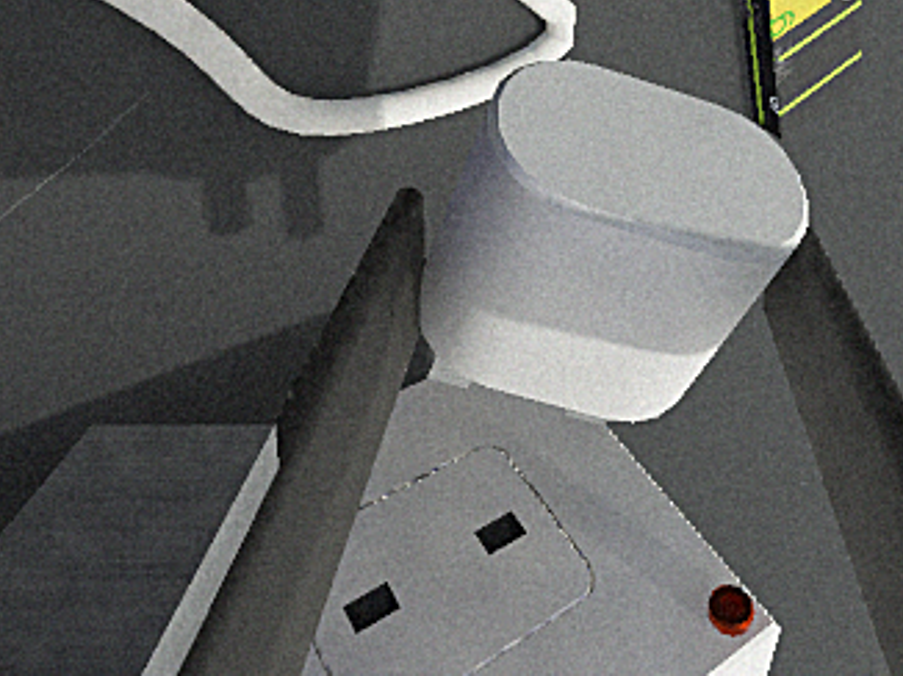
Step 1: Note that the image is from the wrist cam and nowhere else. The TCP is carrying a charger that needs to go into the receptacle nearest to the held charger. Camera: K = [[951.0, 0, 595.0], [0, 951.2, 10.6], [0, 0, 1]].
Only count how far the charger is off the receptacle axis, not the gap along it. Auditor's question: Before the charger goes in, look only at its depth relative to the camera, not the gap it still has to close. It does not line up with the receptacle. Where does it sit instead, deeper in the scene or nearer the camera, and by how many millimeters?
Deeper in the scene, 12.2 mm
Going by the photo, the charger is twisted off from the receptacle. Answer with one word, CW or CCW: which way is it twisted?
CW
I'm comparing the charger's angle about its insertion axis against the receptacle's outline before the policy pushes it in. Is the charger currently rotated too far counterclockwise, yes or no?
No.
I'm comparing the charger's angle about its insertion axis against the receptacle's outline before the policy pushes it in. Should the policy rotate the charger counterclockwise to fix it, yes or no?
Yes.
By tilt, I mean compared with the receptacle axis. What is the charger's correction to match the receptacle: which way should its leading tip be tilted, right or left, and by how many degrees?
Right, 13 degrees
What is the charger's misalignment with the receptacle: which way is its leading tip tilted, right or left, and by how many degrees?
Left, 13 degrees
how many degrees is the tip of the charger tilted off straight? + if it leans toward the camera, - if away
-14°
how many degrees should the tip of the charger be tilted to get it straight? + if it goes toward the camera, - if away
+14°
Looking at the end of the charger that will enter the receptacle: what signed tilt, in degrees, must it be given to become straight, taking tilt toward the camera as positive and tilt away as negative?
14°
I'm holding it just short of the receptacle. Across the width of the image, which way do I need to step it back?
To the left.
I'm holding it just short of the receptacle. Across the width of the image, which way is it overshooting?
To the right.
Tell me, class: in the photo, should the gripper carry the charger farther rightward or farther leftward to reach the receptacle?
It should carry it farther leftward.
